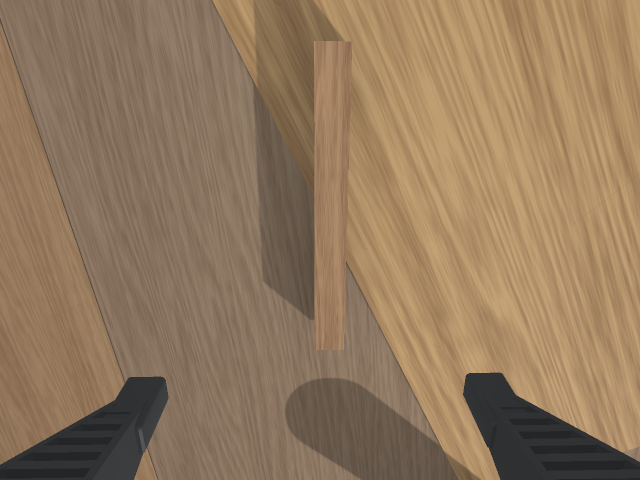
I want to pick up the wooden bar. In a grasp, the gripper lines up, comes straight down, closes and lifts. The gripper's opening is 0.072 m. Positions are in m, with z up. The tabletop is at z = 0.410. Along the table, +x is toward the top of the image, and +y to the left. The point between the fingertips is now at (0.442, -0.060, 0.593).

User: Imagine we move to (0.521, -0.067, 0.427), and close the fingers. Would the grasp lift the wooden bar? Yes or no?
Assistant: Yes

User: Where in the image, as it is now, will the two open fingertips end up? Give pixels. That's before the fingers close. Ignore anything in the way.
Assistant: (260, 56) and (394, 56)

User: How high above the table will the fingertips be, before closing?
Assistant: 0.017 m

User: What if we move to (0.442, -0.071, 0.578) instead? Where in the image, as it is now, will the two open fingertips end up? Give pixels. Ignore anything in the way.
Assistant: (225, 350) and (486, 347)

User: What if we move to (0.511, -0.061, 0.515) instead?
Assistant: (215, 81) and (418, 80)

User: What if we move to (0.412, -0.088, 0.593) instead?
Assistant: (288, 477) and (554, 473)

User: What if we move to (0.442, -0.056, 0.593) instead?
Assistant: (149, 387) and (445, 384)

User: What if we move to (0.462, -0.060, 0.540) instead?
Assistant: (209, 234) and (420, 232)

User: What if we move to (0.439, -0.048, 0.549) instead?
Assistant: (174, 307) and (385, 305)

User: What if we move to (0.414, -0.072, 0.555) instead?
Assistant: (246, 378) and (452, 376)
